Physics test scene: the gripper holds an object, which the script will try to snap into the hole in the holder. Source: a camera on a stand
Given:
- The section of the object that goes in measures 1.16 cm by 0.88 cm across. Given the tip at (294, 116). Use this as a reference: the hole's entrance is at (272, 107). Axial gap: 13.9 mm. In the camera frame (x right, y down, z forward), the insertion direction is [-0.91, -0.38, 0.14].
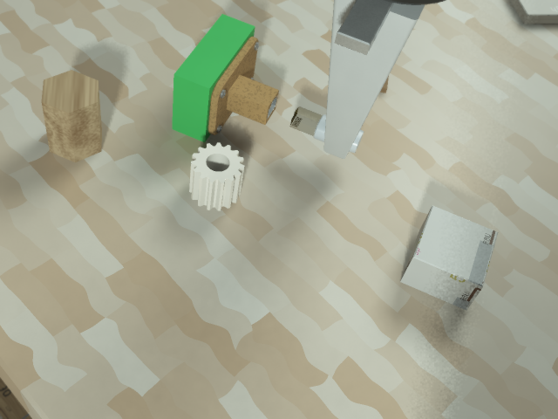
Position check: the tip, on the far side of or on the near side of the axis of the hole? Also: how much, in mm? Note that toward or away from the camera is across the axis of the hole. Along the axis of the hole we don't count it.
Unclear from this view: somewhere between 10.0 mm to the near side and 3.0 mm to the far side. A closer look or another angle would help.
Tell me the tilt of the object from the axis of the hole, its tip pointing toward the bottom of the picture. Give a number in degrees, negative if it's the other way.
0
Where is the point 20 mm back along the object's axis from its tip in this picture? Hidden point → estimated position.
(326, 129)
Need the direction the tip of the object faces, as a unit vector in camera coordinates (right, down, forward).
[-0.91, -0.38, 0.14]
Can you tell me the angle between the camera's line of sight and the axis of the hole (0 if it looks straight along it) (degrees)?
79
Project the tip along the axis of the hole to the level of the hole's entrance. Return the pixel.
(272, 107)
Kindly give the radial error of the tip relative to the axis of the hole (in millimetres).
0.0
